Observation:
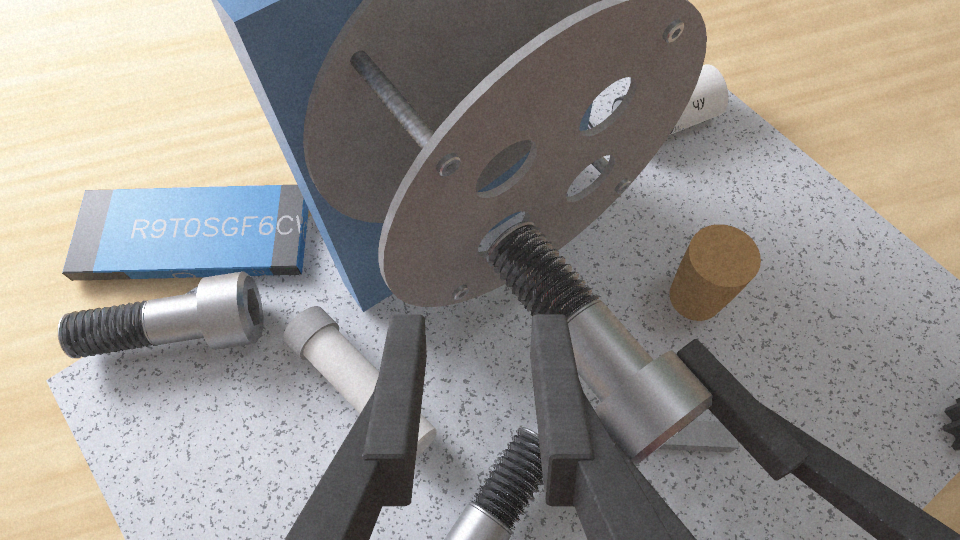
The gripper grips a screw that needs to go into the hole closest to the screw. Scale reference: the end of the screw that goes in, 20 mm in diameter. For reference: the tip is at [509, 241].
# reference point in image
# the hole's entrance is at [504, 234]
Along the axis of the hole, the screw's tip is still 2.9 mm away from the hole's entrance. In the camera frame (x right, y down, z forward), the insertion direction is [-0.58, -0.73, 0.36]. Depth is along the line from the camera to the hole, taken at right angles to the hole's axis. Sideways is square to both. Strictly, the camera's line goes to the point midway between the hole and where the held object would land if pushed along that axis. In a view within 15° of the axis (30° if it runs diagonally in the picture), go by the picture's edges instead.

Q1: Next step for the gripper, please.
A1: It's lined up and straight, so push it straight in.

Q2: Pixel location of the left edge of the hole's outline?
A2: [479, 255]

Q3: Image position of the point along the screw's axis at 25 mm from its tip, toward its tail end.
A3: [558, 299]

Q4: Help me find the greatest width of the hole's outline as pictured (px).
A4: 65

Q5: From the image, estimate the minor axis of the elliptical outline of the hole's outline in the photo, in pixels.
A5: 25

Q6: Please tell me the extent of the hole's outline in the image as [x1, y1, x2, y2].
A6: [477, 211, 529, 257]

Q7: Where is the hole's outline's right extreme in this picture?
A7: [528, 213]

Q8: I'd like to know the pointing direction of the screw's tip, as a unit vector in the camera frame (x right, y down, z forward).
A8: [-0.58, -0.73, 0.36]

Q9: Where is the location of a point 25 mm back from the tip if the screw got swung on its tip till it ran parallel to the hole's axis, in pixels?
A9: [558, 299]

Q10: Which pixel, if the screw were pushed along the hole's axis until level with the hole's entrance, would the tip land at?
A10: [504, 234]

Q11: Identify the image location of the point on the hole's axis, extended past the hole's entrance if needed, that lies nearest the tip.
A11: [509, 241]
